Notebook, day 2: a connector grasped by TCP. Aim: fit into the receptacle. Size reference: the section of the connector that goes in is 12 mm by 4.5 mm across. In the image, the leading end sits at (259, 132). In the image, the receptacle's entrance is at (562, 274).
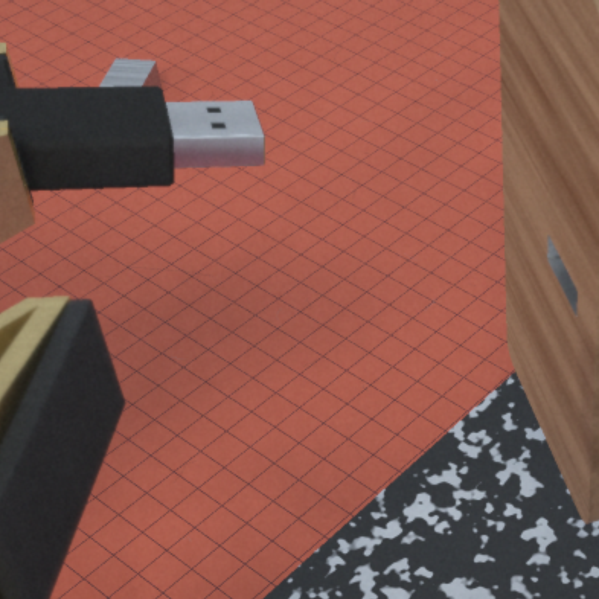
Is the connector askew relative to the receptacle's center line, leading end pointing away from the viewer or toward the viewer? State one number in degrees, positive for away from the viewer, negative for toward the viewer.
+4

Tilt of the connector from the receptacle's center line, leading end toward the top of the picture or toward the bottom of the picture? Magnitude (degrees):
Down, 9°

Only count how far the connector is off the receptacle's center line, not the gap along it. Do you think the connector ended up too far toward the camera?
No

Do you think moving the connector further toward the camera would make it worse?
No

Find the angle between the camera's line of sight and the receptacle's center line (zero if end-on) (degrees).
76°

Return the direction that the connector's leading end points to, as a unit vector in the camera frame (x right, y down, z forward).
[0.95, -0.07, 0.30]

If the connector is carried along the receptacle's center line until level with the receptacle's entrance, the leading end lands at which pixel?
(497, 88)

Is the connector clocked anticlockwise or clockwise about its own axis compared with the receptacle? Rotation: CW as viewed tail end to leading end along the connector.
Anticlockwise

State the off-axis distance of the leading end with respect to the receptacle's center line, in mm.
31 mm
